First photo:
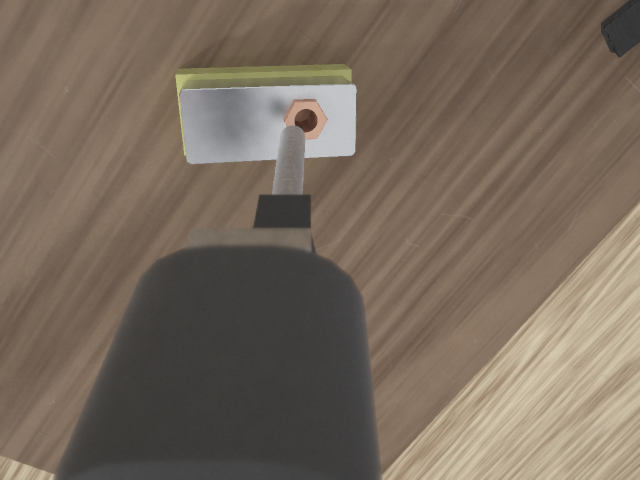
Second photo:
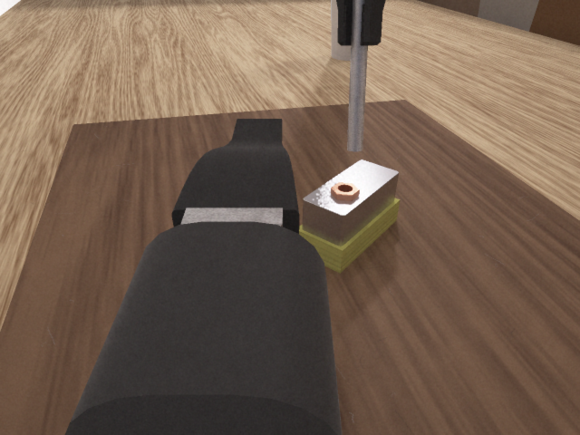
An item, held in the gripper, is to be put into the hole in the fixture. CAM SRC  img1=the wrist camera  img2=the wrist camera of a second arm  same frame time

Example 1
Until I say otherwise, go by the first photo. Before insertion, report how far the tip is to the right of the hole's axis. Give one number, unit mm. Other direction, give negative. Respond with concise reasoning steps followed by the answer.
Tip at [292, 137], hole at [306, 120]
Gap along the axis ≈ 24.0 mm
Pushed straight in, it lands at [286, 123]
Its miss has a component of 19.8 px to the left
Scale that way ≈ 2.31 px/mm
Offset = 19.8 / 2.31 = 8.6 mm
Answer: -8.6
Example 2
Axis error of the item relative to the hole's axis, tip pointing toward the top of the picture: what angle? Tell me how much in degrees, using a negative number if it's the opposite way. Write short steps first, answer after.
Tip at [292, 137]
30 mm back along its center line: [289, 172]
If it were straight, that would be at [303, 159]
The difference has a component of 13.0 px toward the bottom of the picture
At about 2.79 px/mm, that's 13.0 / 2.79 = 4.7 mm
Its tail end leans asin(4.7 / 30) = 9° that way, so its tip points toward the top of the picture
Answer: 9
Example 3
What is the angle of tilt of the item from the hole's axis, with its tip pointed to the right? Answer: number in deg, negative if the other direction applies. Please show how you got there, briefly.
Tip at [292, 137]
30 mm back along its center line: [289, 172]
If it were straight, that would be at [303, 159]
The difference has a component of 13.8 px to the left
At about 2.89 px/mm, that's 13.8 / 2.89 = 4.8 mm
Its tail end leans asin(4.8 / 30) = 9° that way, so its tip points to the right
Answer: 9
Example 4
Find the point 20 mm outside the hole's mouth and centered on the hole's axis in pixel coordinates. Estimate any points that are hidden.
[313, 132]
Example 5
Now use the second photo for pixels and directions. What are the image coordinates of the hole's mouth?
[345, 188]
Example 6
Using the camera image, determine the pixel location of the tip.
[354, 150]
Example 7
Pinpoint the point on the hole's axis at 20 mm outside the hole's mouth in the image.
[348, 160]
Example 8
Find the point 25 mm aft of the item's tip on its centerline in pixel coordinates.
[356, 109]
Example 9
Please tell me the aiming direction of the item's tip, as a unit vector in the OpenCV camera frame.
[0.01, 0.94, 0.35]
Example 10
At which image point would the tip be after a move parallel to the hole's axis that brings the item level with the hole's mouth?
[351, 183]
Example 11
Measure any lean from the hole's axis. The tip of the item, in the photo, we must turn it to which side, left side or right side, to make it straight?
left
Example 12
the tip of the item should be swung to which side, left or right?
left
